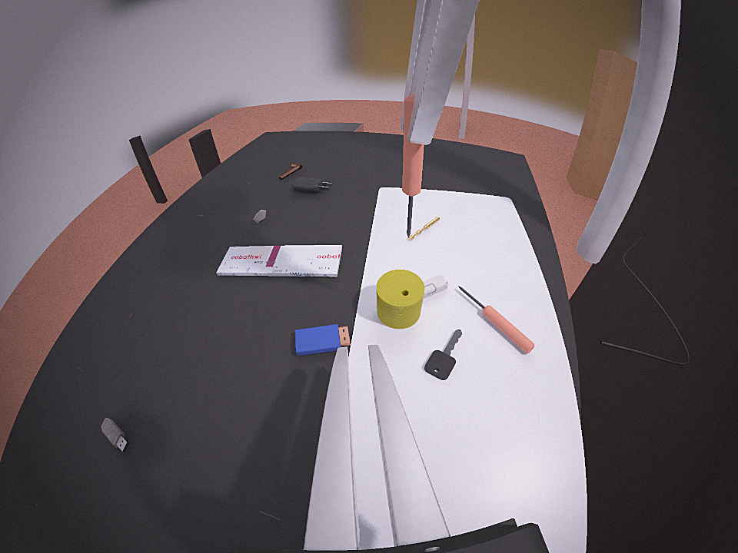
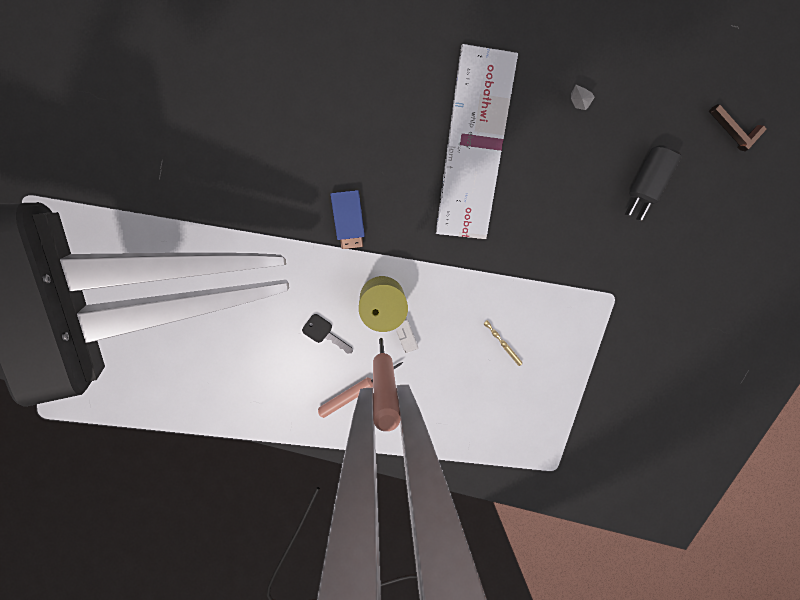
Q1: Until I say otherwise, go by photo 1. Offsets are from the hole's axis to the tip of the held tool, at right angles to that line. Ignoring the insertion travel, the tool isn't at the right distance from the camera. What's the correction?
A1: Bring it closer to the camera.
